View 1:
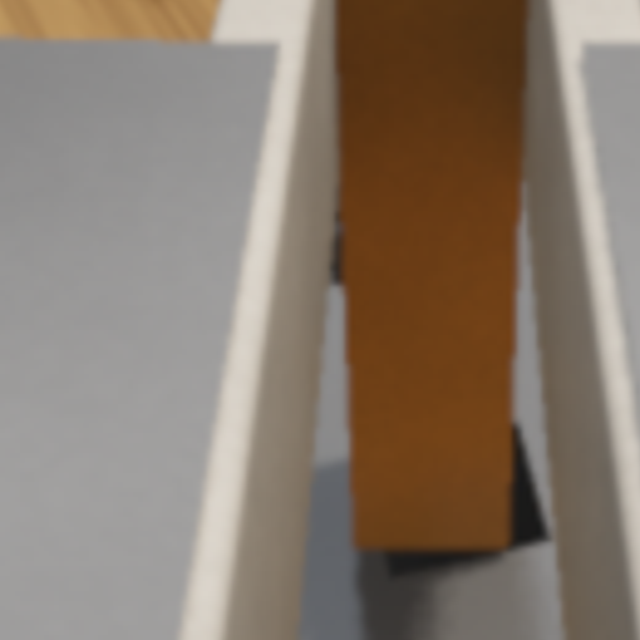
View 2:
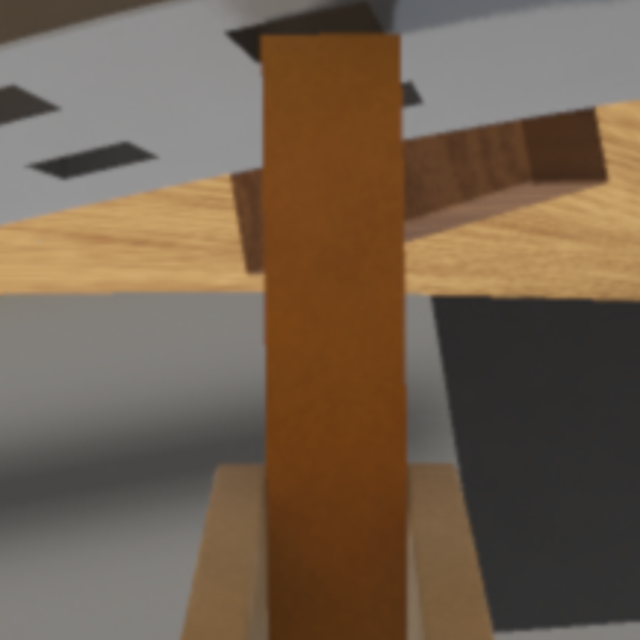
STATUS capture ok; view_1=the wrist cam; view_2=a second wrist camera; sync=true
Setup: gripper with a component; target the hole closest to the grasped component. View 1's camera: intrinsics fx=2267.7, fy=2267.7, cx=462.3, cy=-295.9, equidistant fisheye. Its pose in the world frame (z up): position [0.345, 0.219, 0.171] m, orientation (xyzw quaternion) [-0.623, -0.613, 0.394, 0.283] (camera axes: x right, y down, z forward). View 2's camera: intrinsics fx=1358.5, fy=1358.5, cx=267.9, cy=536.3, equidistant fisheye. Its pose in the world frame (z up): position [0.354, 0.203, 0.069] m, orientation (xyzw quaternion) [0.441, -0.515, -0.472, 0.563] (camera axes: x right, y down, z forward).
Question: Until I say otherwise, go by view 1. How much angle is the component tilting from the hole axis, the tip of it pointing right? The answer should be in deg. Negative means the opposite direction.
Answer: -9
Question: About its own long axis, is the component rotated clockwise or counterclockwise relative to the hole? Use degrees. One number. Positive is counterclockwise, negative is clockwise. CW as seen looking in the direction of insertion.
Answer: -10
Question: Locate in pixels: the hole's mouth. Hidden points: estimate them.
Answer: (456, 498)
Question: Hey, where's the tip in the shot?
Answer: (430, 489)
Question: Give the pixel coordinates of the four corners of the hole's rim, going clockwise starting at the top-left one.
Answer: (365, 456), (518, 421), (551, 541), (389, 578)
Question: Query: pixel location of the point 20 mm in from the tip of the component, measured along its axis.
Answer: (430, 305)
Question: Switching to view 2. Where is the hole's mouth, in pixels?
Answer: (308, 33)
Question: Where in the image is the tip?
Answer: (331, 51)
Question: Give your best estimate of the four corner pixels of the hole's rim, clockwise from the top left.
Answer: (222, 31), (367, 0), (387, 36), (256, 63)
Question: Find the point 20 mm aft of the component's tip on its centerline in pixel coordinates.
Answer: (334, 284)
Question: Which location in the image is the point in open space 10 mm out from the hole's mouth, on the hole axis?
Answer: (328, 145)
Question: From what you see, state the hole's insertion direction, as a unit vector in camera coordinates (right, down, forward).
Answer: [-0.16, -0.98, -0.08]
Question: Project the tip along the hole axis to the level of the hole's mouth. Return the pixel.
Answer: (327, 29)
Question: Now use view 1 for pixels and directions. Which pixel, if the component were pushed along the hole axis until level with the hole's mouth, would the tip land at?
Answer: (434, 505)
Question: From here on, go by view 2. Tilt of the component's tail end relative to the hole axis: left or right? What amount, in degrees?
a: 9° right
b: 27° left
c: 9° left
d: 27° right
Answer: c
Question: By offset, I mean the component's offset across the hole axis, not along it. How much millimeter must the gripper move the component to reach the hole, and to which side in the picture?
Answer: 1.6 mm to the left
